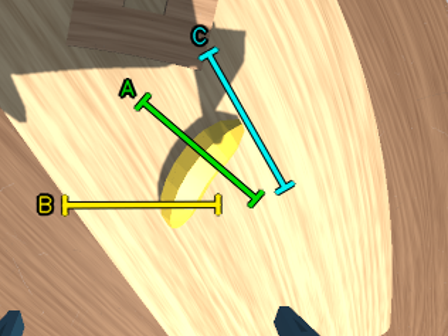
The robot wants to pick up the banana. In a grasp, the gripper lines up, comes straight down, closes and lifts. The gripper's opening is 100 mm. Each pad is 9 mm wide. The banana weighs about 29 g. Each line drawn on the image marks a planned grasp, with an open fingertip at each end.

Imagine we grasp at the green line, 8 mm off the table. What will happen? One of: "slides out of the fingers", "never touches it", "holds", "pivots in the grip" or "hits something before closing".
holds
